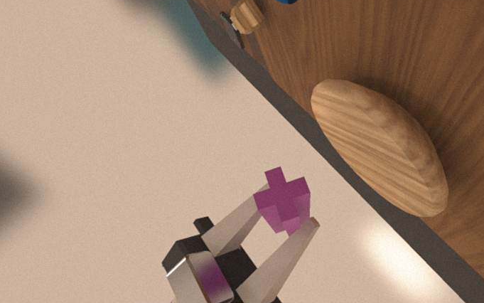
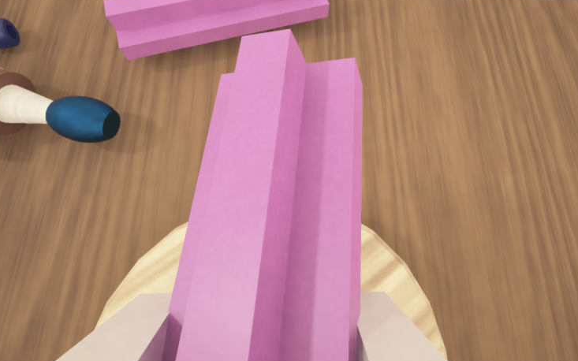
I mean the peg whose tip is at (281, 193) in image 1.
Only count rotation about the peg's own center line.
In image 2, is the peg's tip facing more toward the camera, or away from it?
Away
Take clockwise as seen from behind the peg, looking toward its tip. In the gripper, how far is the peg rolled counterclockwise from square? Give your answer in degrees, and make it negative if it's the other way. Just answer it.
20.0
